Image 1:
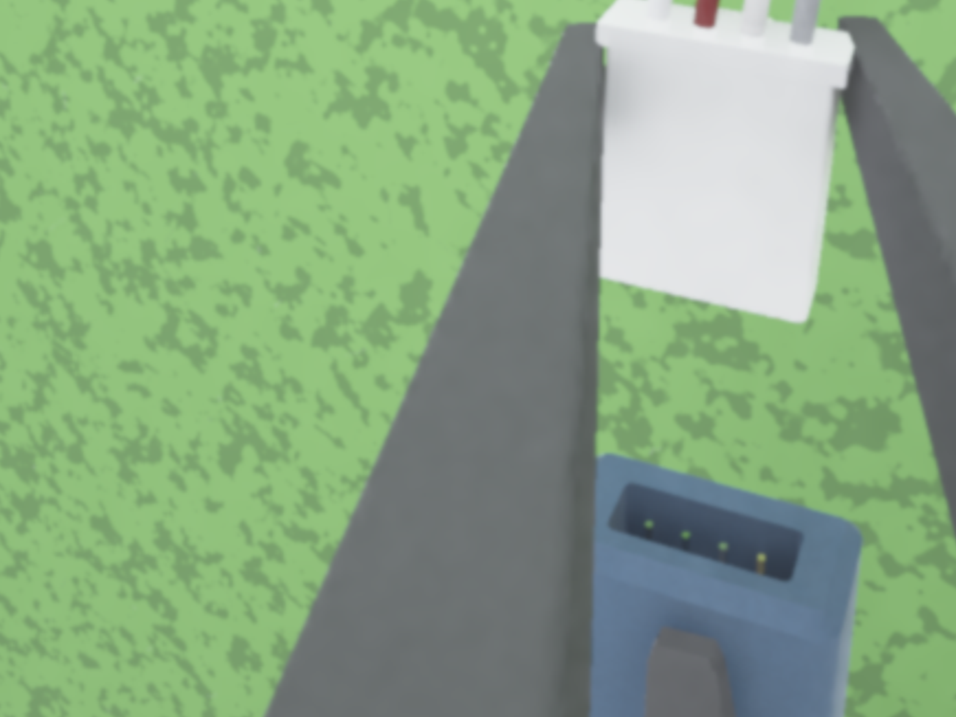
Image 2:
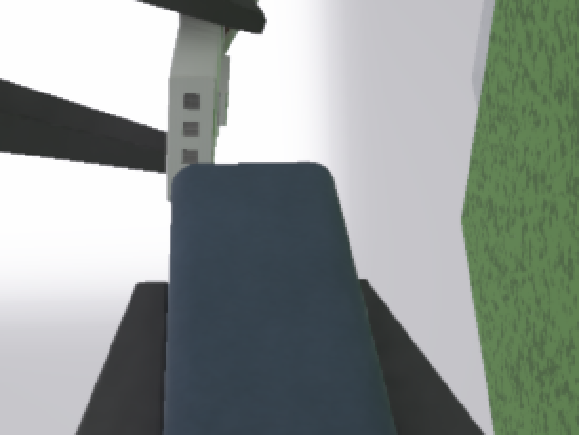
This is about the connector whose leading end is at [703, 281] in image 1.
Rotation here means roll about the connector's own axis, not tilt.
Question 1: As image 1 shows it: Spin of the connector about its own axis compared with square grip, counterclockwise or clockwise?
Clockwise
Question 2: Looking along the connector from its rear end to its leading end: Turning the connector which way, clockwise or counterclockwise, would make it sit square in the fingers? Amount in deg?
Counterclockwise, 16°
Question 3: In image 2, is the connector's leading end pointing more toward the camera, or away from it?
Toward
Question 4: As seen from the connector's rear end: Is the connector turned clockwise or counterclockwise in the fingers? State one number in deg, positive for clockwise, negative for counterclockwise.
16
